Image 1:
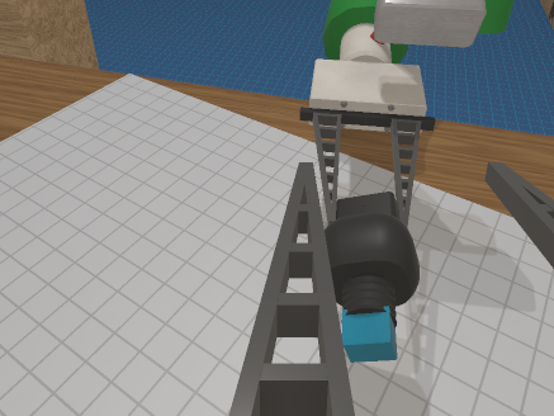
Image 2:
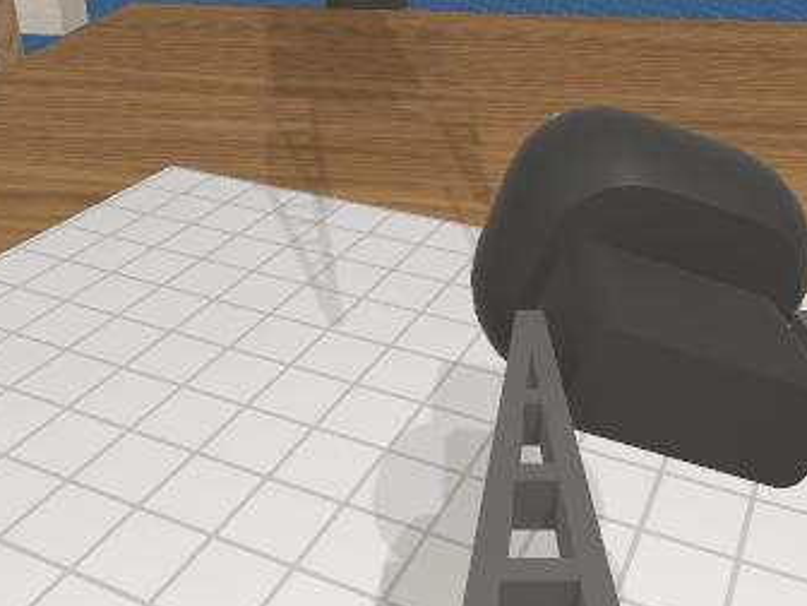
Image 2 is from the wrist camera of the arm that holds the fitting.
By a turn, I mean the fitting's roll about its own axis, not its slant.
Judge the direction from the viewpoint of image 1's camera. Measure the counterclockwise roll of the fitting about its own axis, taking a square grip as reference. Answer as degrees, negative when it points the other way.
19.2
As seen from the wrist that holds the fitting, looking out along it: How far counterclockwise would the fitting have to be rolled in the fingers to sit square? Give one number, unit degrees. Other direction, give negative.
19.2
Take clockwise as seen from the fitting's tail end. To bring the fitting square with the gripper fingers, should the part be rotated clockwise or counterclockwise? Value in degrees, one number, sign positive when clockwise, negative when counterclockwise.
-19.2
